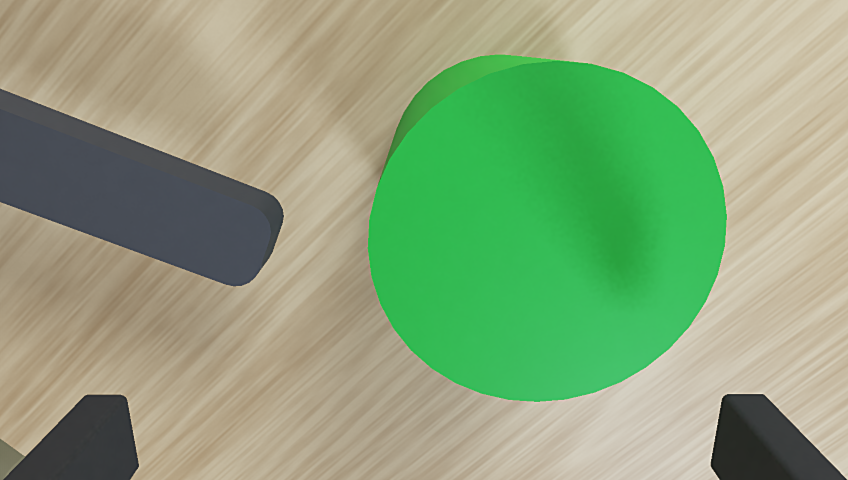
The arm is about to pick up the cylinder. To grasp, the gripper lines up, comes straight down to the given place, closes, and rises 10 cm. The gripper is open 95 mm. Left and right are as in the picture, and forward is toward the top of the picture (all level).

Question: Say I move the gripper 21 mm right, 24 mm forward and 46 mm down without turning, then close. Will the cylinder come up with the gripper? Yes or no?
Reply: Yes
